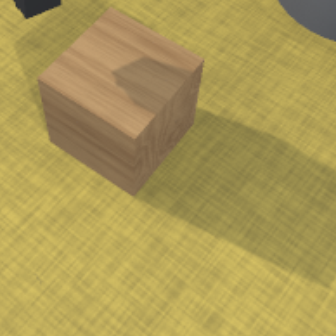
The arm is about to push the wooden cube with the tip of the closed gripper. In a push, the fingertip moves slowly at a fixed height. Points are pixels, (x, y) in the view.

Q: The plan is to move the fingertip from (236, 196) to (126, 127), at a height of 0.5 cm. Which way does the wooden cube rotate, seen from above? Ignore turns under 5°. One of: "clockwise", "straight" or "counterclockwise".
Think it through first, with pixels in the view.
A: In the view, it goes mostly left.
The center of mass is at (122, 103). Projected to the push's height, it's at (122, 125).
The push's line passes through the center of mass.
Pushing left, through the center of mass, slides it with almost no turn.
Answer: straight
